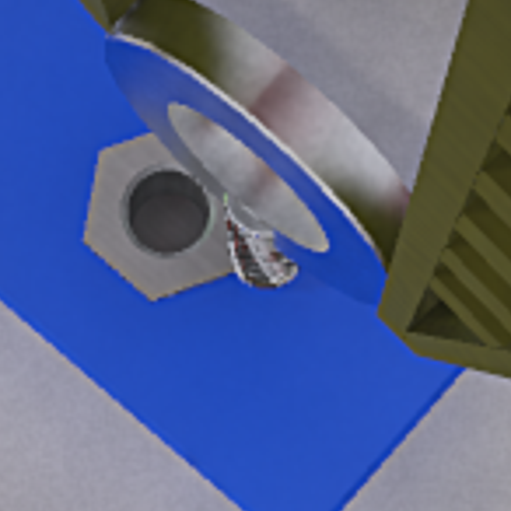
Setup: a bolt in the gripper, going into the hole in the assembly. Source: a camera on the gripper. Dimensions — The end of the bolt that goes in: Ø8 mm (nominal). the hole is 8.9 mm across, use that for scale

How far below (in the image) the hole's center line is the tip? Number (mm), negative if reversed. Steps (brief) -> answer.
Tip at [267, 254], hole at [168, 210]
Gap along the axis ≈ 1.0 mm
Pushed straight in, it lands at [266, 255]
Its miss has a component of 44.7 px down in the image
Scale that way ≈ 9.39 px/mm
Offset = 44.7 / 9.39 = 4.8 mm
=> +4.8
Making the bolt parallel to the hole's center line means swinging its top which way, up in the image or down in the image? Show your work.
Tip at [267, 254]
30 mm back along its center line: [266, 170]
If it were straight, that would be at [290, 211]
The difference has a component of 41.2 px up in the image
At about 11.85 px/mm, that's 41.2 / 11.85 = 3.5 mm
Its top leans asin(3.5 / 30) = 7° that way, so its tip points down in the image
=> down
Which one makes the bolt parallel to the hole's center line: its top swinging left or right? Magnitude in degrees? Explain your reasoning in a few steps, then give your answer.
Tip at [267, 254]
30 mm back along its center line: [266, 170]
If it were straight, that would be at [290, 211]
The difference has a component of 23.9 px left
At about 11.7 px/mm, that's 23.9 / 11.7 = 2.0 mm
Its top leans asin(2.0 / 30) = 4° that way, so its tip points right
=> right, 4°
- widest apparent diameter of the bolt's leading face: 72 px
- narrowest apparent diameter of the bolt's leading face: 70 px
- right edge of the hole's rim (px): [209, 210]
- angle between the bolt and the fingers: 0°
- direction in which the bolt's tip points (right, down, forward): [0.07, 0.05, 1.00]
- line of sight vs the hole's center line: 9°
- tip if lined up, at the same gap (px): [168, 209]
